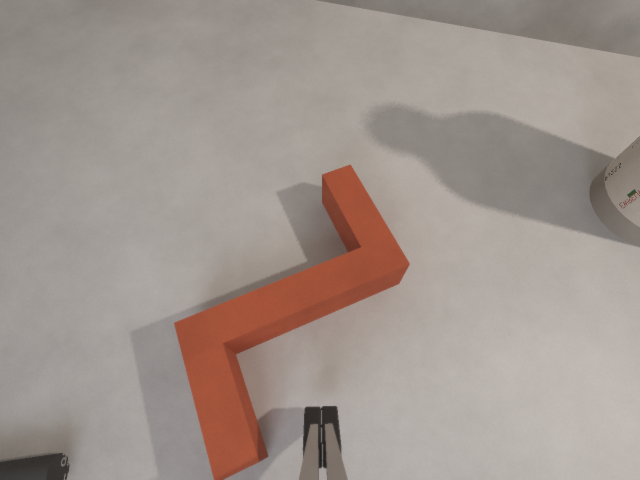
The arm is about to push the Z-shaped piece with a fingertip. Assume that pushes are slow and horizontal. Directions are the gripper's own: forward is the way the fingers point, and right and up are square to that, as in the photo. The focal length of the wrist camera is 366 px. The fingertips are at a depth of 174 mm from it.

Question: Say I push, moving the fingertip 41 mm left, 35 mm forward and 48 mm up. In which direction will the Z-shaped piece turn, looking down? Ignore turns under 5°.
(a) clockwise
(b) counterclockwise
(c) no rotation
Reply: a

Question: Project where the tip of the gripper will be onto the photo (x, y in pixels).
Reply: [243, 299]
